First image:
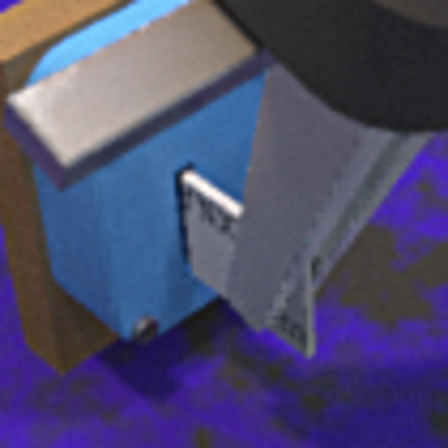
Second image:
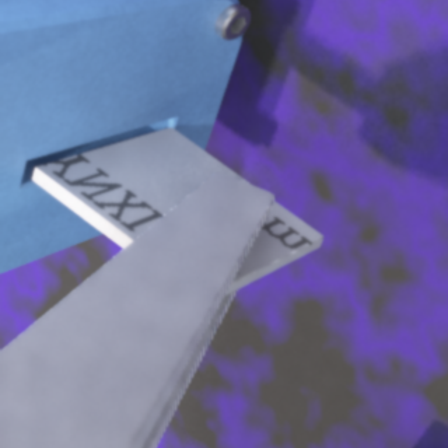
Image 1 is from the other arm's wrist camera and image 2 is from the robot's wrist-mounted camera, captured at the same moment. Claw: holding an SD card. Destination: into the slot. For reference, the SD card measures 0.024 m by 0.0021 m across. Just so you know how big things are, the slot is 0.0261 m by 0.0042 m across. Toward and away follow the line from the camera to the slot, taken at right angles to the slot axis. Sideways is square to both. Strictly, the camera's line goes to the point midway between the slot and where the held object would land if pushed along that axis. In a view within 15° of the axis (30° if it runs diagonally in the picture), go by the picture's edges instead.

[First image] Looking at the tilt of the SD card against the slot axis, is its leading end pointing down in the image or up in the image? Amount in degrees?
Down, 0.1°
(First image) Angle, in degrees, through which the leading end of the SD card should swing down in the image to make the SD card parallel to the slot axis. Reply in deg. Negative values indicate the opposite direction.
-0.1
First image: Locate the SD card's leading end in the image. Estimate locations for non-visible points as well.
(190, 223)
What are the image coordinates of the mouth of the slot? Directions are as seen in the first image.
(189, 222)
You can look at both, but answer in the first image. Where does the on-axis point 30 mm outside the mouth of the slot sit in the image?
(301, 302)
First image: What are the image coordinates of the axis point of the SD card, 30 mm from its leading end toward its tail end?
(301, 302)
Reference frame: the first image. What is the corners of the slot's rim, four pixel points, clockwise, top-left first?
(174, 174), (192, 163), (203, 267), (186, 278)
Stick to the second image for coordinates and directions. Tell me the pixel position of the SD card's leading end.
(105, 150)
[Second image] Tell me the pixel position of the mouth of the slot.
(104, 150)
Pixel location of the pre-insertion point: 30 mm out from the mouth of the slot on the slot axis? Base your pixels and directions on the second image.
(256, 261)
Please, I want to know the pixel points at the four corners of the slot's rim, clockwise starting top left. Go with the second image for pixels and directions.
(28, 161), (176, 118), (169, 140), (21, 186)
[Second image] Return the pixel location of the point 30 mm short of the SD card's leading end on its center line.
(257, 262)
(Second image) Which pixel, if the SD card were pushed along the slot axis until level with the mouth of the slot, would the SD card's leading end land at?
(104, 150)
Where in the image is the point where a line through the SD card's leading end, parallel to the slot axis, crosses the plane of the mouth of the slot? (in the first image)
(189, 222)
